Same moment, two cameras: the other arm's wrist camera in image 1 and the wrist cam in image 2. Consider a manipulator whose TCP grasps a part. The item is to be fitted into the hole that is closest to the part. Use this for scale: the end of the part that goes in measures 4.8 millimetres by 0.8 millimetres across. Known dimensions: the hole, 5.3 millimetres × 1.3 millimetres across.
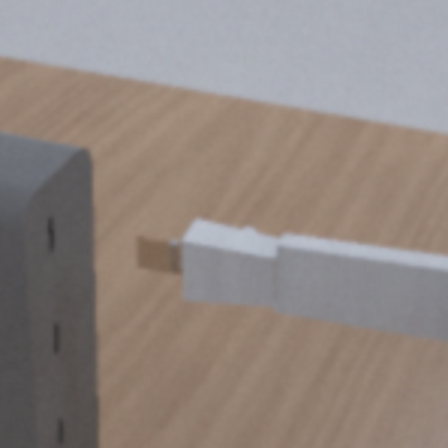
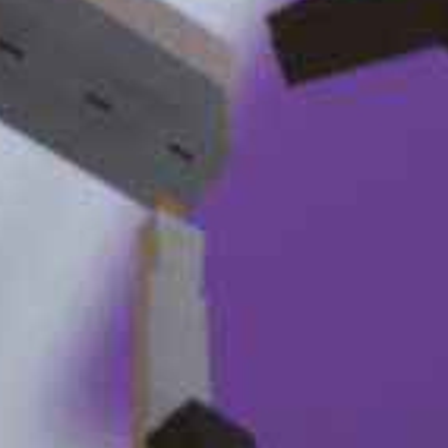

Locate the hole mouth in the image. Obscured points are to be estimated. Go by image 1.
(51, 234)
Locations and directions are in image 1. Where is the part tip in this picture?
(137, 251)
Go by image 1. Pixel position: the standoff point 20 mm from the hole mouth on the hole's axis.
(196, 268)
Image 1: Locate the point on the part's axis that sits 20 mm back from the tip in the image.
(294, 276)
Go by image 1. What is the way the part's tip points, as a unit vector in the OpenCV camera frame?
[-0.90, -0.14, 0.40]
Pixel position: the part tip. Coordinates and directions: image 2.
(169, 200)
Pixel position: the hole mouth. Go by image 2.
(181, 153)
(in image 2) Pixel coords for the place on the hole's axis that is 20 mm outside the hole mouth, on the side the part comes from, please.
(183, 231)
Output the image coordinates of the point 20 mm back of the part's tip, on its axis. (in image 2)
(171, 300)
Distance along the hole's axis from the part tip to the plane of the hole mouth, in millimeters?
11 mm
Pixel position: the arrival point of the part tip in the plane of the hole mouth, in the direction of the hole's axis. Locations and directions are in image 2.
(169, 158)
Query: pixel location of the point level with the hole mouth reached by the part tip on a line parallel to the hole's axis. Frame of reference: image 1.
(58, 233)
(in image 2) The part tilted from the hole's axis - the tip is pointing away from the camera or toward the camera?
Toward
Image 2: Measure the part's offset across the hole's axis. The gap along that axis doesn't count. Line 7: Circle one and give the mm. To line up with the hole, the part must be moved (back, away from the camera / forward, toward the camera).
Forward, toward the camera, 1 mm
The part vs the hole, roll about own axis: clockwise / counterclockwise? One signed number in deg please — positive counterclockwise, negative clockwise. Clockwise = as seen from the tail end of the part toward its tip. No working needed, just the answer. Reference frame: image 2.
-0.1
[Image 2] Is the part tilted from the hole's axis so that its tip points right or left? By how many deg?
Left, 0.2°
